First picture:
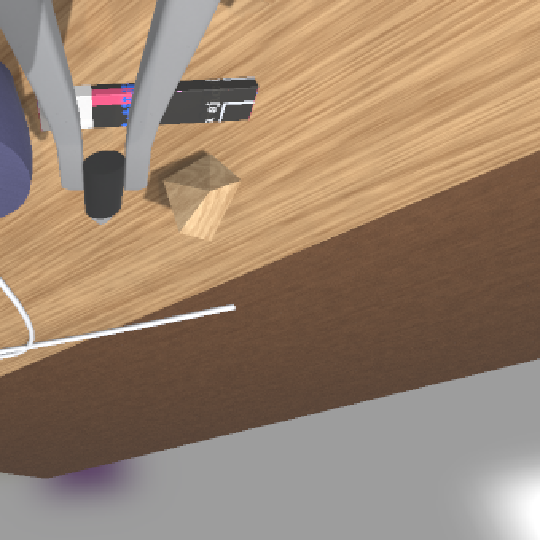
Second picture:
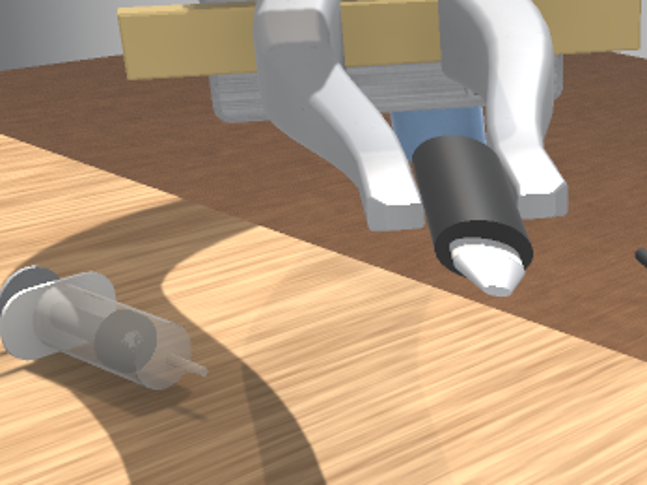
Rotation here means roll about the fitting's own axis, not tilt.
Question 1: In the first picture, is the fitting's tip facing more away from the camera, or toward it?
Away
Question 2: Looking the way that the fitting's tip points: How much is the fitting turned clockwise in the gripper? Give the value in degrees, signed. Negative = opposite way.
-16
